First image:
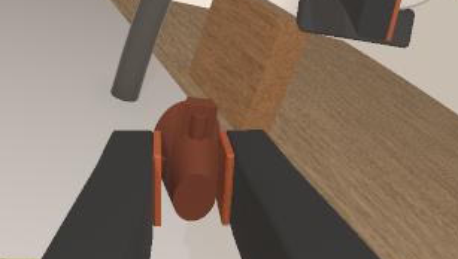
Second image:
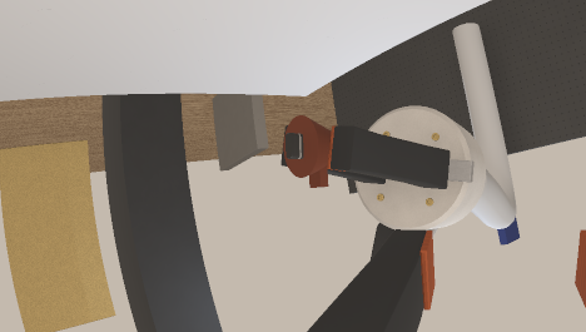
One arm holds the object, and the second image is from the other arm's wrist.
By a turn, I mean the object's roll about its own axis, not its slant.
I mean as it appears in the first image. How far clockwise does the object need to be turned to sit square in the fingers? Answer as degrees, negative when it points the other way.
-7.2

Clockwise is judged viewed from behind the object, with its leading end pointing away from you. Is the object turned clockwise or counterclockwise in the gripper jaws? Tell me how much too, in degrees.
clockwise, 7.2°
